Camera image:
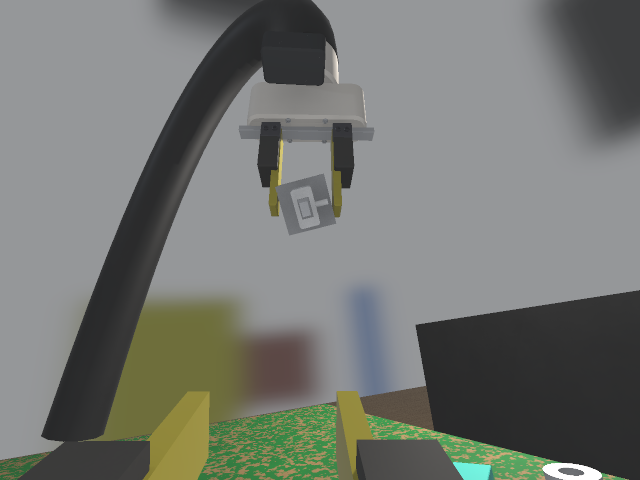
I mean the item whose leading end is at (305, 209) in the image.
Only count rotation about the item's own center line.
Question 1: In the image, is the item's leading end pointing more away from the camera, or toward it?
toward
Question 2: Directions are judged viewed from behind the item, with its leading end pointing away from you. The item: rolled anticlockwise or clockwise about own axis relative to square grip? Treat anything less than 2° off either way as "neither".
clockwise
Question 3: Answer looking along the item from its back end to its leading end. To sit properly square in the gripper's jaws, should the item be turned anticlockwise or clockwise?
anticlockwise
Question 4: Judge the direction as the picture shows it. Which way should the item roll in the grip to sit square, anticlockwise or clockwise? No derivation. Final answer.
clockwise
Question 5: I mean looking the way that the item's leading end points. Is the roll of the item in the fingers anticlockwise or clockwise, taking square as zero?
clockwise
